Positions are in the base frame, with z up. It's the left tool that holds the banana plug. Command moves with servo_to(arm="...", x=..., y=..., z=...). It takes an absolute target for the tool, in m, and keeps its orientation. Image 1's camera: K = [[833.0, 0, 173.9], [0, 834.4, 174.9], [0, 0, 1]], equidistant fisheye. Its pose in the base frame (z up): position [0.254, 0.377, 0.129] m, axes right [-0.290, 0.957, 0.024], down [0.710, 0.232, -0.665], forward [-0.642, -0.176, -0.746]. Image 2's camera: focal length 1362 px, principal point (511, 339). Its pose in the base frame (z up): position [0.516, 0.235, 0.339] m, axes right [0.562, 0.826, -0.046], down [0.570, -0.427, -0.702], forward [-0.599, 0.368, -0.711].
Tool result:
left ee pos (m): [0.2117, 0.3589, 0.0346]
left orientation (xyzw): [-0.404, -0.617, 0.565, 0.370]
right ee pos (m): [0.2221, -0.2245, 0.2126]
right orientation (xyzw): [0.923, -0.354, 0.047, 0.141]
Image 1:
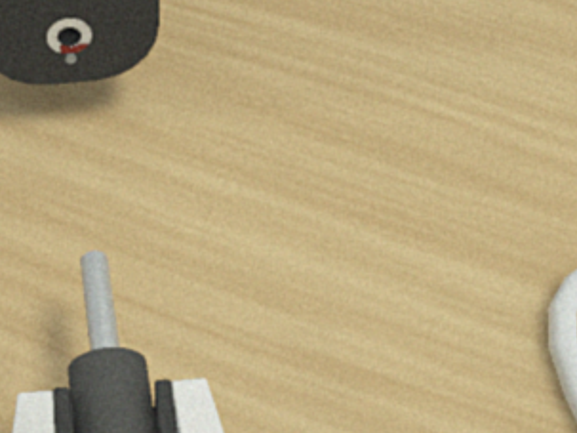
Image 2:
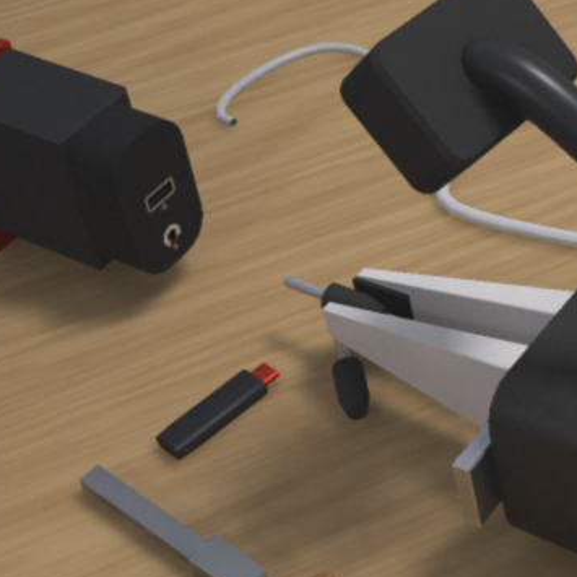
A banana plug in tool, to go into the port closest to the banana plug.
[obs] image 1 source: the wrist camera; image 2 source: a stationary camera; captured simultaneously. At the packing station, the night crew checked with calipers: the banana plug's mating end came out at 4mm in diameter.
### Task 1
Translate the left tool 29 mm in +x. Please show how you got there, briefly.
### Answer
Now at [0.2117, 0.3589, 0.0346]
Move by [0.0290, 0.0000, 0.0000]
x: 0.2117 + 0.0290 = 0.2407
y: 0.3589 + 0.0000 = 0.3589
z: 0.0346 + 0.0000 = 0.0346
=> servo_to(arm="left", x=0.2407, y=0.3589, z=0.0346)
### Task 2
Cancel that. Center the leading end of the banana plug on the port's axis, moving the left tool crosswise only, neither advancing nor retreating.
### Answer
servo_to(arm="left", x=0.2117, y=0.3589, z=0.0352)
